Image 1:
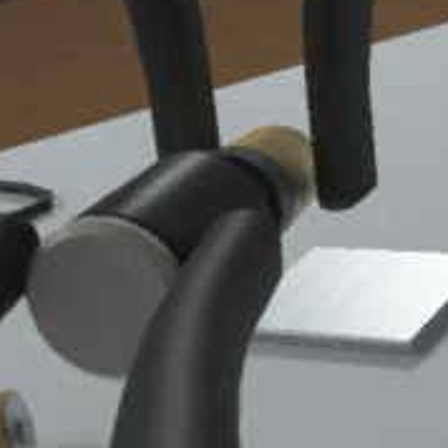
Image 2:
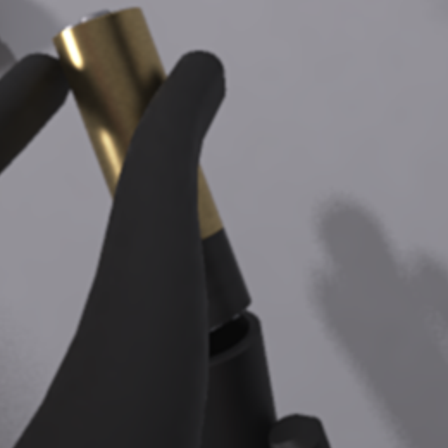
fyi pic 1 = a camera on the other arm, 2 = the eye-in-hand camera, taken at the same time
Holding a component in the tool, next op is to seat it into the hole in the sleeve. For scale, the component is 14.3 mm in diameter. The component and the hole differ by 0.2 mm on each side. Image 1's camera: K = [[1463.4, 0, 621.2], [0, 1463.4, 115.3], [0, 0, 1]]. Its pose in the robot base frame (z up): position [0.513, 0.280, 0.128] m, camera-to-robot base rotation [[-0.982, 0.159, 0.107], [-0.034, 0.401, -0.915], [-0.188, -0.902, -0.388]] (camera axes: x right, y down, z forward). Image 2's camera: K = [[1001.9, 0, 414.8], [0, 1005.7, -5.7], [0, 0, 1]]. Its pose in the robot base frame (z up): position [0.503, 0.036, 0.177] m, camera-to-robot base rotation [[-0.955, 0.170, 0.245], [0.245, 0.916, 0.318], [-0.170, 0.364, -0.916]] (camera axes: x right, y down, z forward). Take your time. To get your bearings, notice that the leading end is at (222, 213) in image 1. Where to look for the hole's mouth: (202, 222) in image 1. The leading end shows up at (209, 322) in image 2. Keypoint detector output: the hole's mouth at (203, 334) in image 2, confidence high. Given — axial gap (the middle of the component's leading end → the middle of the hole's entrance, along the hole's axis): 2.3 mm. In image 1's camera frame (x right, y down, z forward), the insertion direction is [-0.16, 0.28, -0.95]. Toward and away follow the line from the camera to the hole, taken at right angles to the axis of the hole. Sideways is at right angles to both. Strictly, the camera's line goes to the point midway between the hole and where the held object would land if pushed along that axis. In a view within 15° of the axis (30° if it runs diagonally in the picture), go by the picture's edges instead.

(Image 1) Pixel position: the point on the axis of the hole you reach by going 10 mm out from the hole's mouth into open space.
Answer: (236, 195)

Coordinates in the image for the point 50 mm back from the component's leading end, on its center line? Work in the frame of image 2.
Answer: (96, 21)

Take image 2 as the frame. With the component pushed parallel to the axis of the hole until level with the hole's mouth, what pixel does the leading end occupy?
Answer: (212, 335)

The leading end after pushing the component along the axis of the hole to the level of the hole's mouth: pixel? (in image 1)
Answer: (214, 220)

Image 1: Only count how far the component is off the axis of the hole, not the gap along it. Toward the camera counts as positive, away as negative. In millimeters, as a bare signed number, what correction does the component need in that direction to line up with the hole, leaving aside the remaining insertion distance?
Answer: -1

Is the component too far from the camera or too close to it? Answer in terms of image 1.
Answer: Too close to the camera, by 1 mm.

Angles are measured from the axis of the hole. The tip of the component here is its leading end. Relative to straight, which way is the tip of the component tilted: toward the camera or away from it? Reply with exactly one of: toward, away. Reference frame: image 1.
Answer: toward

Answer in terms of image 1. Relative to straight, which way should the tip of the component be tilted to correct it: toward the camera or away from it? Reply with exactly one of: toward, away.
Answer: away

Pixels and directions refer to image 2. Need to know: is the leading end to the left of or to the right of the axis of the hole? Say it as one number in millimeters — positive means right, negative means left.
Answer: 1

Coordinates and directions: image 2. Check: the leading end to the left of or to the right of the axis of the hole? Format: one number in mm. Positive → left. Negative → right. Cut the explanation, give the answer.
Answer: -1
